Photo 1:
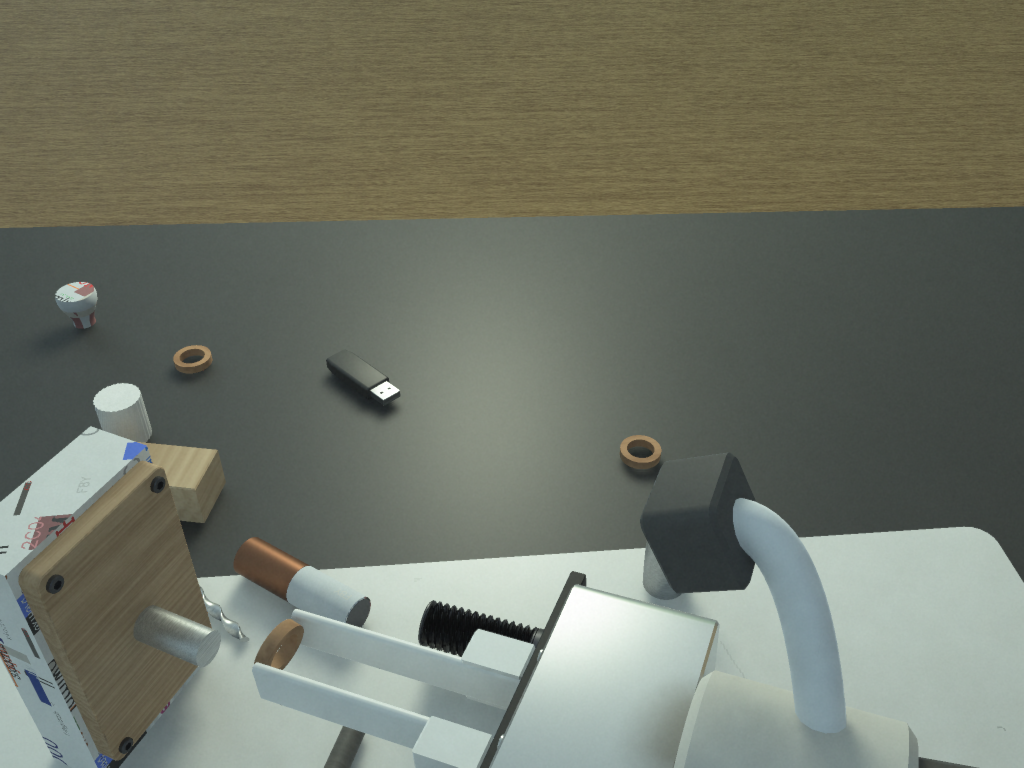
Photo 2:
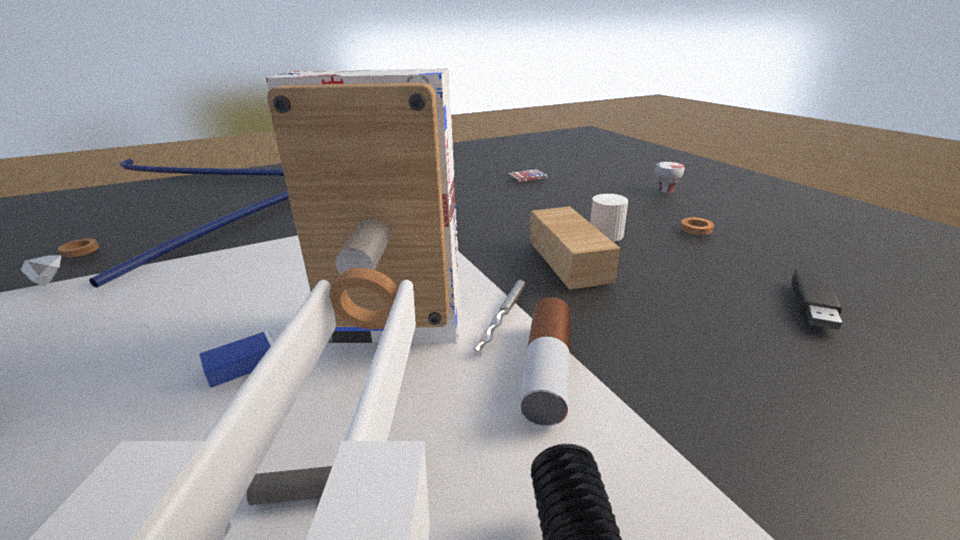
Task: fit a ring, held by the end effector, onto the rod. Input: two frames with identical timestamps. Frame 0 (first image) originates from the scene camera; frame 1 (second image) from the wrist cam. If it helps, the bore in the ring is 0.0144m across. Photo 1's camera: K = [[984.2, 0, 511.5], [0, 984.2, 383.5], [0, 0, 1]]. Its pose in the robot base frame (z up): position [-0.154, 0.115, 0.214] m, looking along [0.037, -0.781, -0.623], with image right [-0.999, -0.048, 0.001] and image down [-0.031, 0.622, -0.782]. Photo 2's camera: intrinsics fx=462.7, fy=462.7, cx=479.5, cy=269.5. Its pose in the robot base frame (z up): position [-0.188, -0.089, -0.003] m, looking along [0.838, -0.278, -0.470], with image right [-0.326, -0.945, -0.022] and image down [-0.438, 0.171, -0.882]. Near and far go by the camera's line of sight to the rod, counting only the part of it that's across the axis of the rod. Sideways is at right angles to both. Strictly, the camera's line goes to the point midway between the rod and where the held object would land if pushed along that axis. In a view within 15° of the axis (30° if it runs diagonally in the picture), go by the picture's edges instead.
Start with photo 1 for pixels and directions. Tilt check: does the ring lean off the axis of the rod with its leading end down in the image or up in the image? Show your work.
Leading end at (273, 645)
10 mm back along its center line: (295, 660)
If it were straight, that would be at (297, 654)
The difference has a component of 5.3 px down in the image
At about 3.0 px/mm, that's 5.3 / 3.0 = 1.8 mm
Its rear end leans asin(1.8 / 10) = 10° that way, so its leading end points up in the image
Answer: Up

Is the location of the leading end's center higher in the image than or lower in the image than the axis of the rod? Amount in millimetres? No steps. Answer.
Higher, 9.3 mm

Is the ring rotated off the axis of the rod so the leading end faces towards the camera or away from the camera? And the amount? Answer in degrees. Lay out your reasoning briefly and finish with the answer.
If it were straight, the ring would be seen about 64° from end-on
It's seen about 70° from end-on
Its rear end leans 70 - 64 = 6° away from the camera, so its leading end points towards the camera
Answer: Towards, 6°

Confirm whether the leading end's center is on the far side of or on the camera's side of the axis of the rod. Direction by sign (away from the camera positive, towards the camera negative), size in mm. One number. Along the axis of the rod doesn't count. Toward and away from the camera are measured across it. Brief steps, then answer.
Photo 1: leading end at (273, 645), rod at (208, 648)
Photo 2: leading end at (368, 294), rod at (354, 265)
Let g be the gap along the axis, d the offset away from photo 1's camera, and s the offset downward in photo 1
s ≈ -9.3 mm
In photo 1 it looks 19.8 mm out along the axis: 0.87 g + 0.49 d + 0.01 s = 19.8
In photo 2 it looks 8.2 mm across the axis (right is positive): 0.89 d - 0.45 s = 8.2
Solving: g = 20.3 mm, d = 4.5 mm
Answer: 4.5
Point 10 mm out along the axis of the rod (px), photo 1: (232, 658)
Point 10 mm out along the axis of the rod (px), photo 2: (346, 279)
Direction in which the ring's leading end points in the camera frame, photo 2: [0.14, -0.62, 0.77]
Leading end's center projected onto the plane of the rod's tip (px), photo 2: (383, 264)
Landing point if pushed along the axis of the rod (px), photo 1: (226, 626)
